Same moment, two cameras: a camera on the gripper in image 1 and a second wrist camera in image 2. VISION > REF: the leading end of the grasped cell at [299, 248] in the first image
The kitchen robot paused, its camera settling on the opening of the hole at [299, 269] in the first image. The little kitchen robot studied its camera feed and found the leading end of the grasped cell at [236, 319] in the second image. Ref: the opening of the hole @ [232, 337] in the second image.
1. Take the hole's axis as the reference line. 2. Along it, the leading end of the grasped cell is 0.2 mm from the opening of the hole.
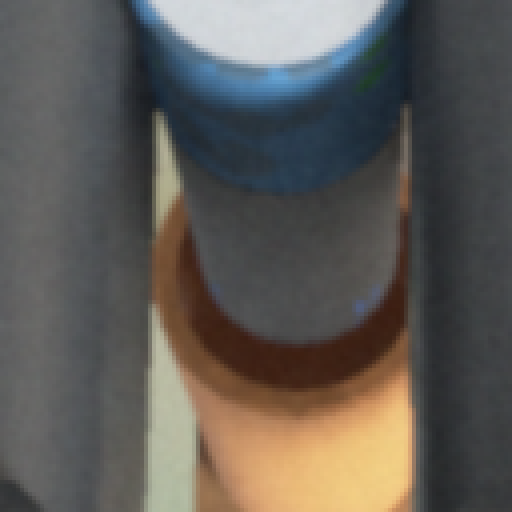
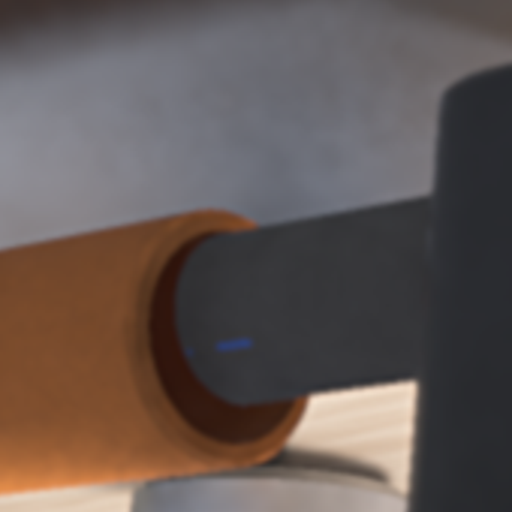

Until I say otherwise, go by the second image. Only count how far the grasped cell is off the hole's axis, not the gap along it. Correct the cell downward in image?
Yes
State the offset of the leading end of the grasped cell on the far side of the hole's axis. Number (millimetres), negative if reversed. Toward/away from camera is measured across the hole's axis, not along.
0.4
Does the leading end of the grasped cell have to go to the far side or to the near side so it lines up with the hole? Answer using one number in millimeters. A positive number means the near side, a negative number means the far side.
0.4
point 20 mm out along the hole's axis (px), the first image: [287, 163]
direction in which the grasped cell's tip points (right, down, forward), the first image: [0.00, 0.32, 0.95]
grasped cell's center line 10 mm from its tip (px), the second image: [368, 297]
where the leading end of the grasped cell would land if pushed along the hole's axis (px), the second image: [234, 319]
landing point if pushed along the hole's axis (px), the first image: [299, 249]
